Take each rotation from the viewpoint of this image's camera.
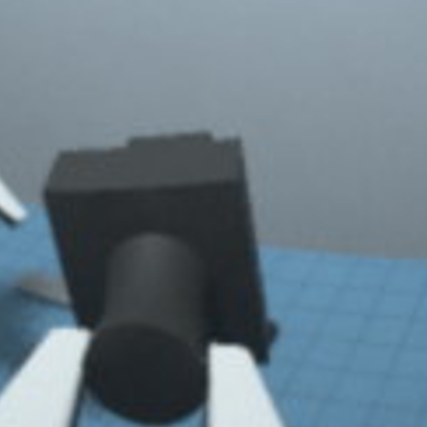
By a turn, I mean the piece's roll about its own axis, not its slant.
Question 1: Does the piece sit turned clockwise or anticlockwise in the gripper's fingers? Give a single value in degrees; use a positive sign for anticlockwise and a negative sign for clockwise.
14
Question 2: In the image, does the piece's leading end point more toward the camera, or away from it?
away
